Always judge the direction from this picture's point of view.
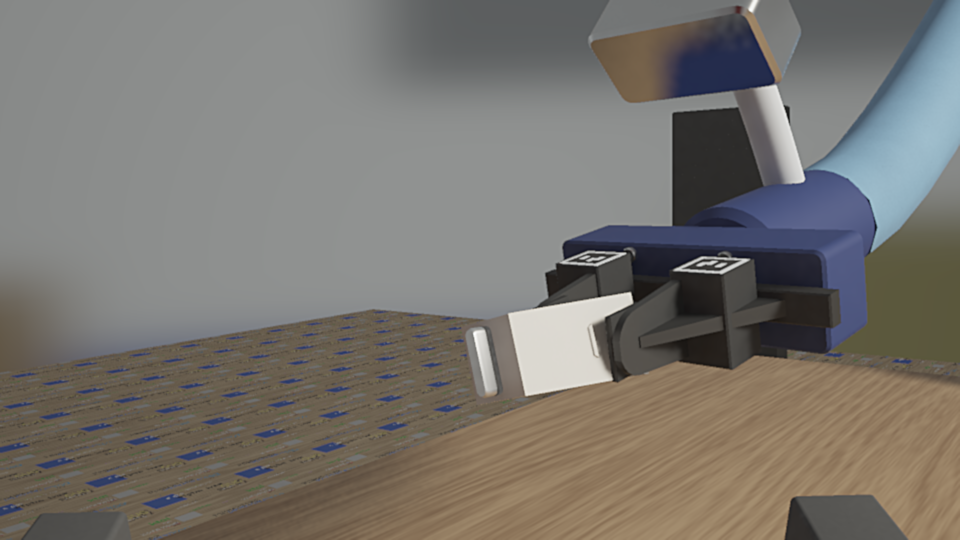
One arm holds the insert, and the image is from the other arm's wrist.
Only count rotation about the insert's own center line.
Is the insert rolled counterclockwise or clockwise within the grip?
Counterclockwise
